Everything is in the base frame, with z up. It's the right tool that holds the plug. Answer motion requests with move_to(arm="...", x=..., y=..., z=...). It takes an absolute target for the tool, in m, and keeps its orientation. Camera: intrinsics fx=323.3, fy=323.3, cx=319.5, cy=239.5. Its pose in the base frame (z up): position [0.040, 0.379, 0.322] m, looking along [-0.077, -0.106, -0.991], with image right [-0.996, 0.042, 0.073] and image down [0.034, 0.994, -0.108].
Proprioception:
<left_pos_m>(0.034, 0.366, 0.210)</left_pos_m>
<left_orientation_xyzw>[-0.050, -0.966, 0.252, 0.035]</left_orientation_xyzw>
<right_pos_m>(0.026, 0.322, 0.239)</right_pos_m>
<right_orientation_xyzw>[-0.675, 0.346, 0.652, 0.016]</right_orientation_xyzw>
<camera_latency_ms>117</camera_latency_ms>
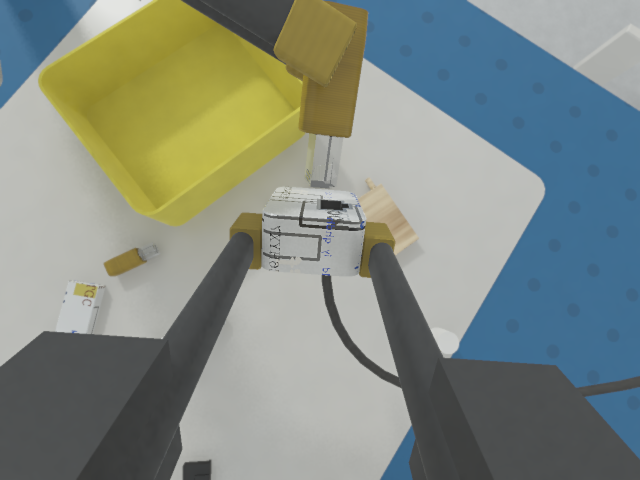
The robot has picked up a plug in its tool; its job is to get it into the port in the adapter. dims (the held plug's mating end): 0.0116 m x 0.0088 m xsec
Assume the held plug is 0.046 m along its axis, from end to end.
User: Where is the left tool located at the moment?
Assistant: (0.034, 0.366, 0.210)
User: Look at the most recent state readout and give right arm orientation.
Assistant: [-0.675, 0.346, 0.652, 0.016]
